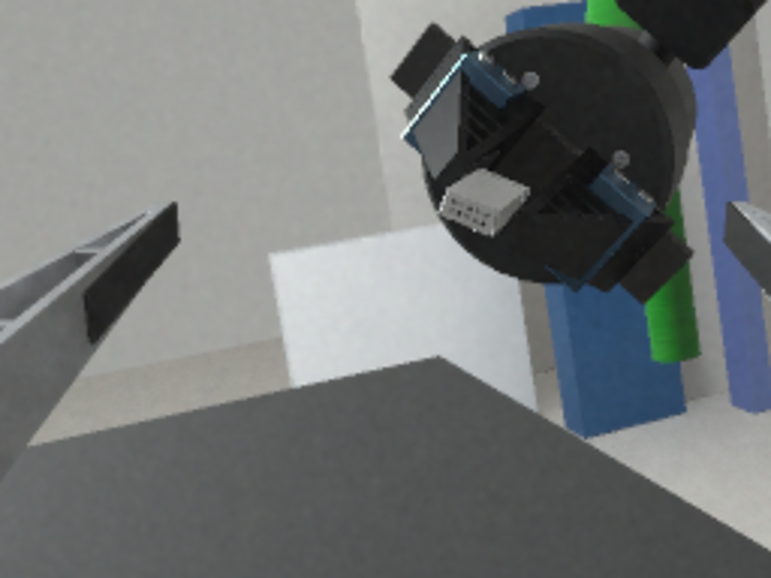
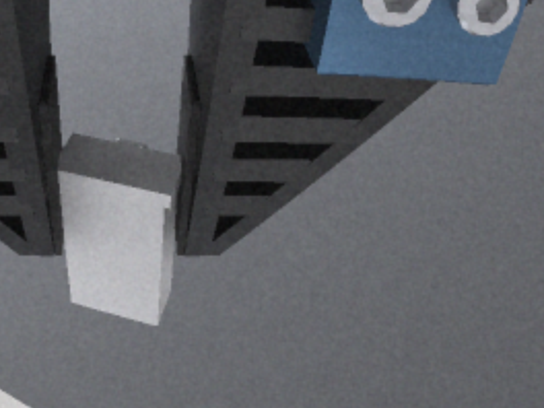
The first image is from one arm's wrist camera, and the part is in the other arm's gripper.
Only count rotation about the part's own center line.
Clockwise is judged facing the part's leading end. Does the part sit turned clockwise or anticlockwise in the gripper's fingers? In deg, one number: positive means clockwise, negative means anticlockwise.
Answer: -19.3
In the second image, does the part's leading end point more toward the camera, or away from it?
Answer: away
